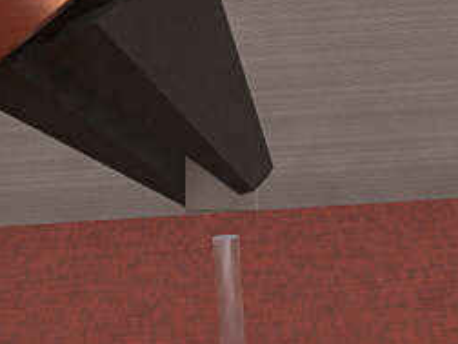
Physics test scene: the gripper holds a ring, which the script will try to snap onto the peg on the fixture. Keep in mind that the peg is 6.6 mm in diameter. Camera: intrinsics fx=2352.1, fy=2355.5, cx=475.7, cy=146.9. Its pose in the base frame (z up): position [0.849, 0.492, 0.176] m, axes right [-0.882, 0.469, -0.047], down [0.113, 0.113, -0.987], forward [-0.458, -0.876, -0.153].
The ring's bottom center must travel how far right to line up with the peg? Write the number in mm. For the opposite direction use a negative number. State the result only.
0.6
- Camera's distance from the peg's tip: 59.9 cm
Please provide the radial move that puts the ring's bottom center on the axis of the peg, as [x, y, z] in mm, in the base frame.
[0.2, 2.1, 0.0]
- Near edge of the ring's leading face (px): x=222, y=211
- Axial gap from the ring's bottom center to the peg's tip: 6.3 mm
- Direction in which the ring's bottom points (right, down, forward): [0.00, 1.00, -0.04]
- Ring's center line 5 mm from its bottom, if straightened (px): x=220, y=192
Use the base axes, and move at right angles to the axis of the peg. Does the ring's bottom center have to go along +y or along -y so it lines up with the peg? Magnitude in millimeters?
2.1 mm +y
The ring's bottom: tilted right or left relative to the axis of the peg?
Left
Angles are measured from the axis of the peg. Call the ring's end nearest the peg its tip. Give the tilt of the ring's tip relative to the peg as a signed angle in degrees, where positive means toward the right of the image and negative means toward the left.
-4°
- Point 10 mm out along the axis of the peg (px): x=223, y=198
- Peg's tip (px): x=225, y=237
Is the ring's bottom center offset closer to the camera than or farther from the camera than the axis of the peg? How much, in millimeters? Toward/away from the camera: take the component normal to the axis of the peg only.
Hard to tell from this view: somewhere between 1.0 mm closer and 10.0 mm farther. A closer look or another angle would help.
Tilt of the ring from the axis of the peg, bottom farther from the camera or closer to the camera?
Closer
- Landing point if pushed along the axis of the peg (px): x=223, y=235
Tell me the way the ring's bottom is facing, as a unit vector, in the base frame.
[0.13, 0.15, -0.98]
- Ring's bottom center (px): x=221, y=211
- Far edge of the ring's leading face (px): x=221, y=211
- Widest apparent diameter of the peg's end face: 26 px
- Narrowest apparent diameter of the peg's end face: 5 px
